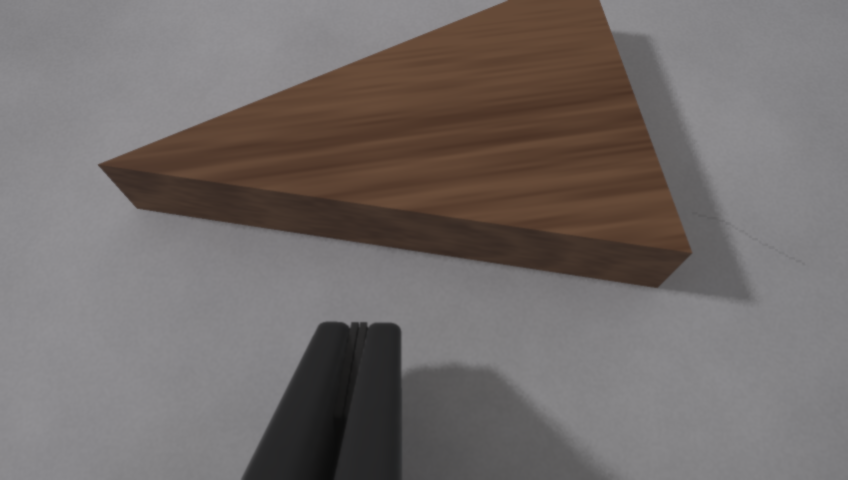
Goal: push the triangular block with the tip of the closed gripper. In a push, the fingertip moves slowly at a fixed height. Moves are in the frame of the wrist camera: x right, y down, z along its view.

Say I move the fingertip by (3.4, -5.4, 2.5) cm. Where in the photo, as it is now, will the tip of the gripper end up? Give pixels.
(525, 94)

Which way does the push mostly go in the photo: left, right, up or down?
up

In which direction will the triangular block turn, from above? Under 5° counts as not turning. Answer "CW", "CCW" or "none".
CCW
